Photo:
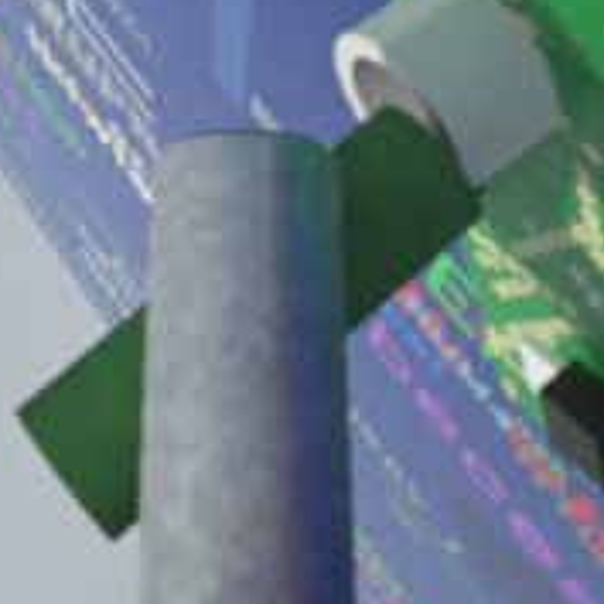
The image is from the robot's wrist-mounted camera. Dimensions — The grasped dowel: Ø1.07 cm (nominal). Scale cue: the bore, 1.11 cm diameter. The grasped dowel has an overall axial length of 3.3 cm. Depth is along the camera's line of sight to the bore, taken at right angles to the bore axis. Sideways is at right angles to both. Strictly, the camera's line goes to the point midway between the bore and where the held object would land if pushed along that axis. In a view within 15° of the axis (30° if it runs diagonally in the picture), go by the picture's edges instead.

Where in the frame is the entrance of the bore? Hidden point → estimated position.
(397, 119)

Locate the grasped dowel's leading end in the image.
(430, 162)

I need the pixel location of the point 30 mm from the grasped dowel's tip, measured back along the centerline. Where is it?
(97, 447)

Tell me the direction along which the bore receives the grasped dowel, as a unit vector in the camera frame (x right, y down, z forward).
[0.80, -0.51, 0.32]

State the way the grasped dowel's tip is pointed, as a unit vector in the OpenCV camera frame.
[0.76, -0.59, 0.27]

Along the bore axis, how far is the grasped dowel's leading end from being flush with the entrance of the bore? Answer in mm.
1.3 mm

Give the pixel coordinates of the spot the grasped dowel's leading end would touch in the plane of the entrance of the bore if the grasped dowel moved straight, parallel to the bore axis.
(444, 152)

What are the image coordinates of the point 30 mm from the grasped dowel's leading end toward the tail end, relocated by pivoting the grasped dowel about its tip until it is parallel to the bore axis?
(78, 420)

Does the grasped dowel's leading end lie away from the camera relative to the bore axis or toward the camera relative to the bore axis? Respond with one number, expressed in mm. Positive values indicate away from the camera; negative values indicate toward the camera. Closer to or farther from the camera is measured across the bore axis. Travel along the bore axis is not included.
-3.9

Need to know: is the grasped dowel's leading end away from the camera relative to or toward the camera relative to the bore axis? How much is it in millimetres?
toward, 3.9 mm

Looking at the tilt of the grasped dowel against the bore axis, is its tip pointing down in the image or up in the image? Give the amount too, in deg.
up, 4 degrees

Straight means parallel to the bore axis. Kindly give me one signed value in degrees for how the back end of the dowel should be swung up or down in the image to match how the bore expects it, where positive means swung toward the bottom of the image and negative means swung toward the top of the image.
-4°

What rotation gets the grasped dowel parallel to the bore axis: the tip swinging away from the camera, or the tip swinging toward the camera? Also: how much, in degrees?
away, 4 degrees

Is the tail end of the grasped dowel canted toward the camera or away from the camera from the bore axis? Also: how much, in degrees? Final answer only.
away, 4 degrees

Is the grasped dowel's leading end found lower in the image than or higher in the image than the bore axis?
lower

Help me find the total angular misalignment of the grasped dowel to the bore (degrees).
6 degrees
